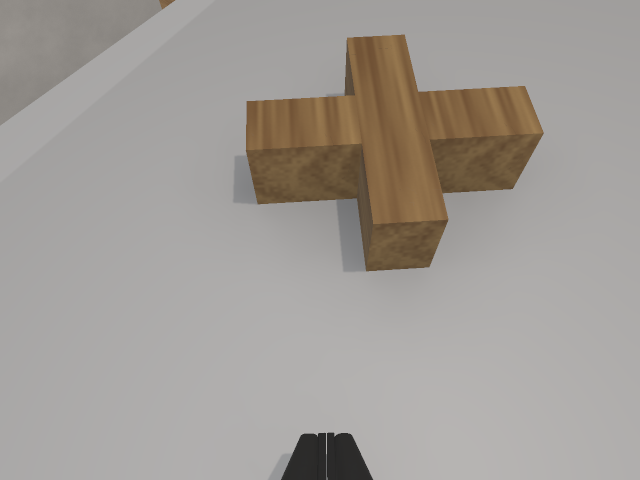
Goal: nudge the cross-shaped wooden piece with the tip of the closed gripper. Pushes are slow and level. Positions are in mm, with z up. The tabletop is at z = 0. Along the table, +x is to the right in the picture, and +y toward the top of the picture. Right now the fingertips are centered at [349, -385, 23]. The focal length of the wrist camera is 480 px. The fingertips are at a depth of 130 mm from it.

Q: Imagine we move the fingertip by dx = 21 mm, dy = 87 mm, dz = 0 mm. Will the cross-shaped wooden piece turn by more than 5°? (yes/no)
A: no

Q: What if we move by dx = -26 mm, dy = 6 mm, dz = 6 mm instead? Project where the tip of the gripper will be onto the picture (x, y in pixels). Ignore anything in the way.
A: [230, 416]
